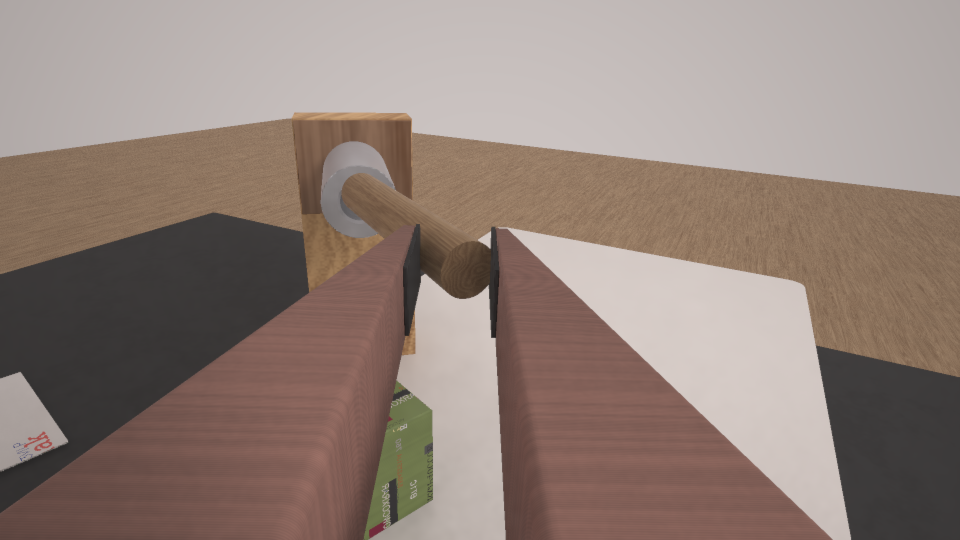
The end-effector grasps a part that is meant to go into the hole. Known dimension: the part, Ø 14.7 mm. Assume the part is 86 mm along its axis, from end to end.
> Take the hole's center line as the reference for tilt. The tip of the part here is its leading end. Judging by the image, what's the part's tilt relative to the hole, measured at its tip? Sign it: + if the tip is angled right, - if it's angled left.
-14.5°

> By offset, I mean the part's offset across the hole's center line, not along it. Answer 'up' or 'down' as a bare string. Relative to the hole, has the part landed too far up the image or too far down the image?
up

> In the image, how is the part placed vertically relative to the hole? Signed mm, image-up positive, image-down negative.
+13 mm

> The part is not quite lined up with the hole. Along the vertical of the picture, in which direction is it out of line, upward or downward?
Upward
